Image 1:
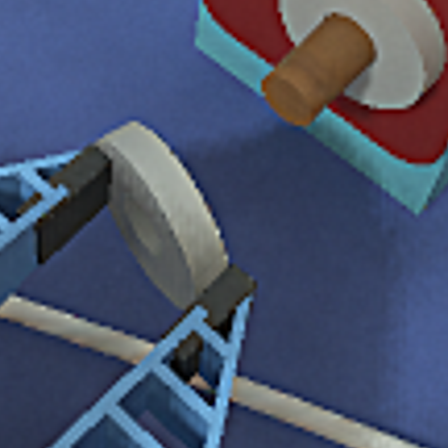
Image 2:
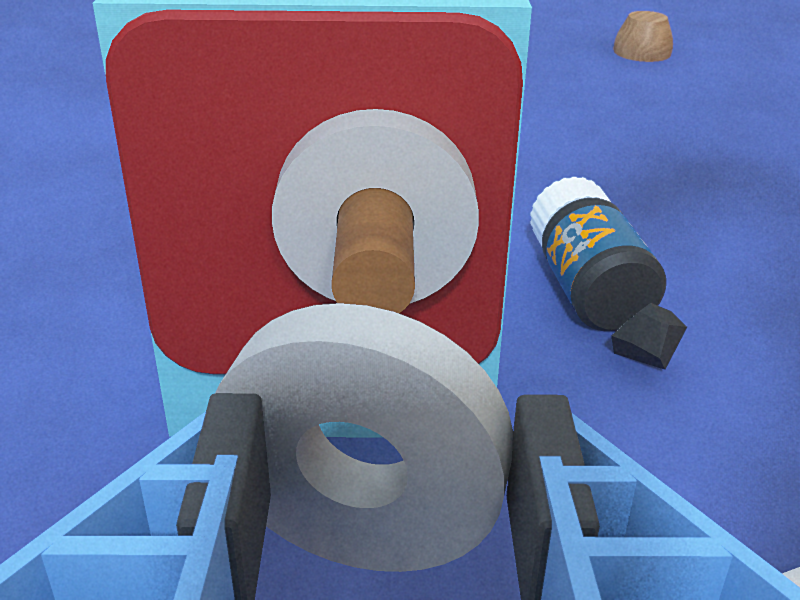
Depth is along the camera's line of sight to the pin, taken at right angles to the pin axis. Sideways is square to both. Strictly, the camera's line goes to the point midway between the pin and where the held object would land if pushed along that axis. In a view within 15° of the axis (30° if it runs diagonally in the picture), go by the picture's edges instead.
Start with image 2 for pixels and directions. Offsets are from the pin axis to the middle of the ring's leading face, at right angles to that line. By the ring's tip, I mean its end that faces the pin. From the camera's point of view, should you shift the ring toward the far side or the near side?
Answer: The far side
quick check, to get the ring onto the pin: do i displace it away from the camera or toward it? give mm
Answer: away from the camera, 1 mm
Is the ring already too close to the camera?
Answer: Yes
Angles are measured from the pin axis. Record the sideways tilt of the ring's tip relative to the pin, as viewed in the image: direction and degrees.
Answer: Right, 14.7°
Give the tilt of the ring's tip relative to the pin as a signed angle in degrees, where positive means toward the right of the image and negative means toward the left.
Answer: +14.7°
